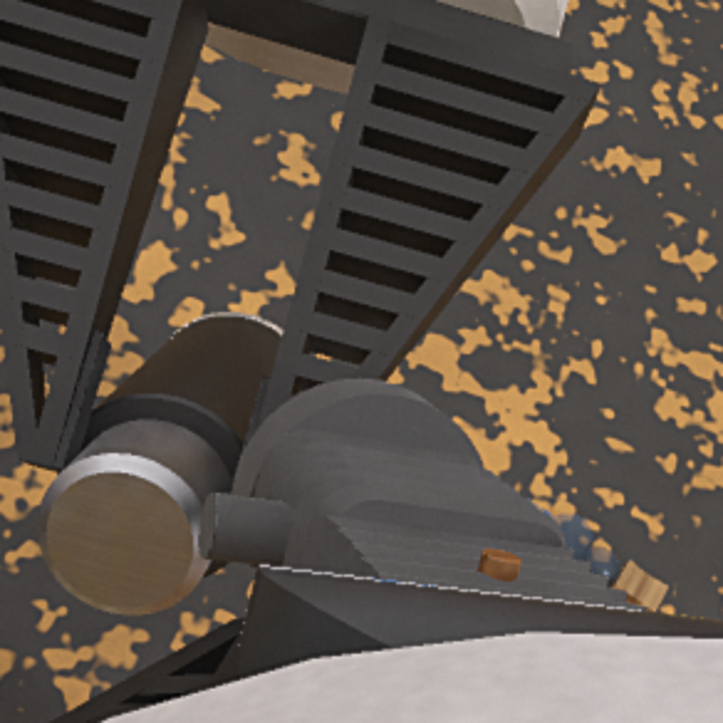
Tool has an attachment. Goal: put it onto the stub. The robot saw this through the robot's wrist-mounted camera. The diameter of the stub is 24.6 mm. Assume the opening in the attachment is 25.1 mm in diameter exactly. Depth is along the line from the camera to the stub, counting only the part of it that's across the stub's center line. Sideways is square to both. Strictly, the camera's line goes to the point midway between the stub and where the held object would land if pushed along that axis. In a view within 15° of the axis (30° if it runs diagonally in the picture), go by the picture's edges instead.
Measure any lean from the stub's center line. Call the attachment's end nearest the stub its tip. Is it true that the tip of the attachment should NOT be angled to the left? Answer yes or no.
yes

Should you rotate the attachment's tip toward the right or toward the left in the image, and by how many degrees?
Toward the right, 19°

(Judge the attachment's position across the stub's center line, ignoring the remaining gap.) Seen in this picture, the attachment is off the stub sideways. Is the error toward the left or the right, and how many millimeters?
Toward the right, 24.0 mm

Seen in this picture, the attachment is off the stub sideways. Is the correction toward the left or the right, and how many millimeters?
Toward the left, 24.0 mm

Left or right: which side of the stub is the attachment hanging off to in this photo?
right

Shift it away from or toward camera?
Away

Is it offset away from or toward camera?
Toward

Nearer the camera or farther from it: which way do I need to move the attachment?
Farther from it.

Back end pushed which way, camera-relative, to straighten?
Away from the camera.
